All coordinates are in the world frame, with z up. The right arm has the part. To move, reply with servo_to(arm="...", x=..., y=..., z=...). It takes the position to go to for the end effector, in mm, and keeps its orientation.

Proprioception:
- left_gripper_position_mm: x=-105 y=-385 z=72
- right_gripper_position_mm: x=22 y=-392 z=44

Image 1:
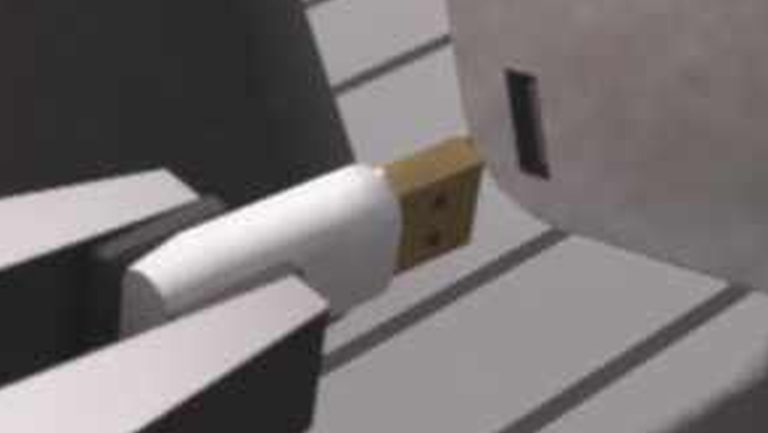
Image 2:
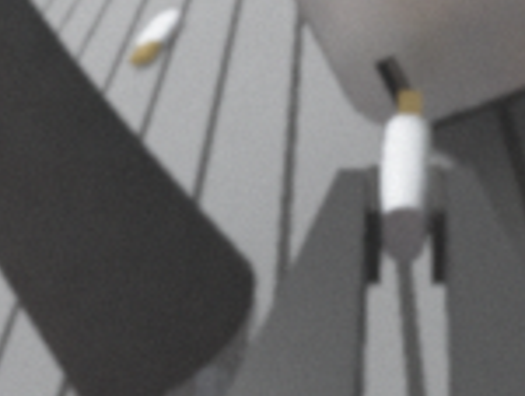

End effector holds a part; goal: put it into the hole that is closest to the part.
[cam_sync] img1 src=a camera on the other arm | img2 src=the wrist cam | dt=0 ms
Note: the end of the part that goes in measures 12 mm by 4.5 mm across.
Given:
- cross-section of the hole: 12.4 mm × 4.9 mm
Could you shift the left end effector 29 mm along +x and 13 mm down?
servo_to(arm="left", x=-76, y=-385, z=59)
